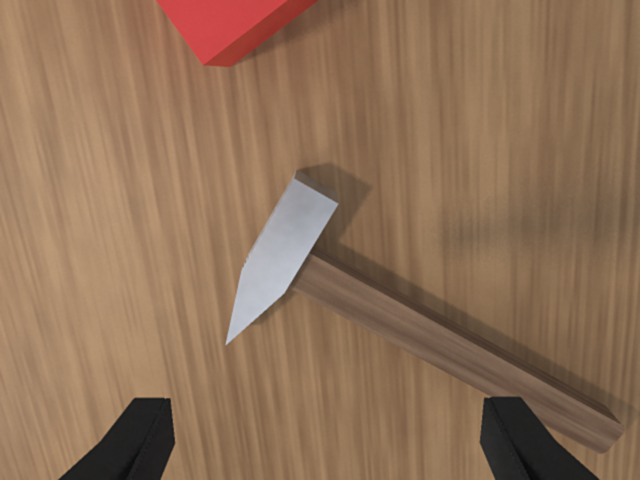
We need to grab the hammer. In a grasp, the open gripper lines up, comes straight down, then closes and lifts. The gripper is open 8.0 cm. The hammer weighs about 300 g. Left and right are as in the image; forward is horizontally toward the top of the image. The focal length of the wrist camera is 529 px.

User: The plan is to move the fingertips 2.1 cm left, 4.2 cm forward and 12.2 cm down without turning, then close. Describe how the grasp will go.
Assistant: It slips out as the fingers close.

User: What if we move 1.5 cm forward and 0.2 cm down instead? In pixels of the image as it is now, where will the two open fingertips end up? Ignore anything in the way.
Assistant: (170, 365) and (484, 364)

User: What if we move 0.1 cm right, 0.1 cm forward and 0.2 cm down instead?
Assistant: (179, 411) and (484, 411)

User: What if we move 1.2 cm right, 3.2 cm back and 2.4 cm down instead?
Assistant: (239, 459) and (488, 459)

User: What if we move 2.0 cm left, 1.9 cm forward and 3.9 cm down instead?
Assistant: (138, 293) and (388, 292)

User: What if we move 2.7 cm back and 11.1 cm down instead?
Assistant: (241, 322) and (410, 322)

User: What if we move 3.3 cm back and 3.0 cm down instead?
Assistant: (206, 447) and (446, 446)

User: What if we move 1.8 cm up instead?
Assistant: (151, 470) and (504, 470)
